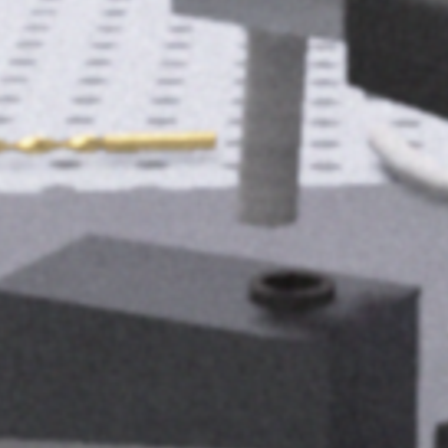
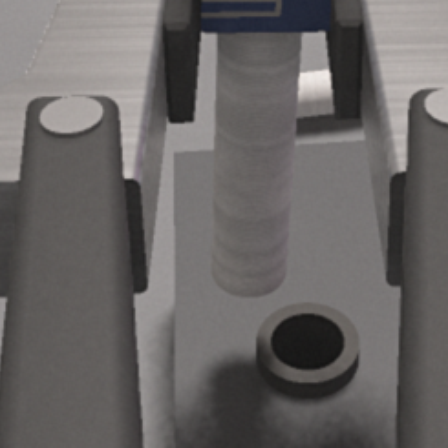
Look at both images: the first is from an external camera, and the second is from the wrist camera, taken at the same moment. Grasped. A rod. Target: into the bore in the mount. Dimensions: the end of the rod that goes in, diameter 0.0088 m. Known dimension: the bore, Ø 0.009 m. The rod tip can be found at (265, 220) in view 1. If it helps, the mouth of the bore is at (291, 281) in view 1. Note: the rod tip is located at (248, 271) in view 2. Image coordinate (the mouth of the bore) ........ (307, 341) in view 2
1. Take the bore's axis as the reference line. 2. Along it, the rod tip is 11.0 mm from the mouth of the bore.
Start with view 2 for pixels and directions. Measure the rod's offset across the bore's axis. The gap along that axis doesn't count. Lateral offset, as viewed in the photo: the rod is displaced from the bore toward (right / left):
Left
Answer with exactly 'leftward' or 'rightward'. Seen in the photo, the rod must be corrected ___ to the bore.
rightward
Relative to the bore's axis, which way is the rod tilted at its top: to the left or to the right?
right
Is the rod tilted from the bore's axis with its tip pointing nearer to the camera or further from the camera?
further
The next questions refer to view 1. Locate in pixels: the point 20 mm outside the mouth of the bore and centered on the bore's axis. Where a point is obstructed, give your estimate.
(292, 147)
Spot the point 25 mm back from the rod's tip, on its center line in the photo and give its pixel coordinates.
(277, 46)
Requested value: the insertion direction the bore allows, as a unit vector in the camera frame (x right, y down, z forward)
[-0.01, 0.95, 0.31]
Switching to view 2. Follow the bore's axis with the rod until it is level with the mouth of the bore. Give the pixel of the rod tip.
(250, 341)
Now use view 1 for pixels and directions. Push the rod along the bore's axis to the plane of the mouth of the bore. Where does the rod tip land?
(265, 294)
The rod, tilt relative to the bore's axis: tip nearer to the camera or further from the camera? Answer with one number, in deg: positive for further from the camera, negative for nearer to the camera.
-1
